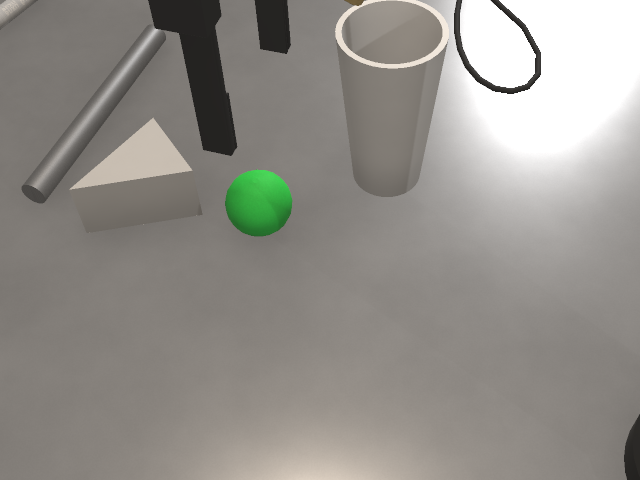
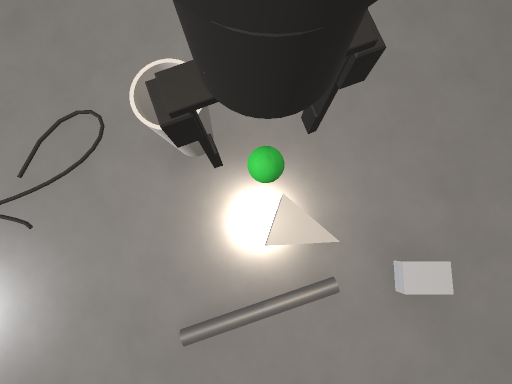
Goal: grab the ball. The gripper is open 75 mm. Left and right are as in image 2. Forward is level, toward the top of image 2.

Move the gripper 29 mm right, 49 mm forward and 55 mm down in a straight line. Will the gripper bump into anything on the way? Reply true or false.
false
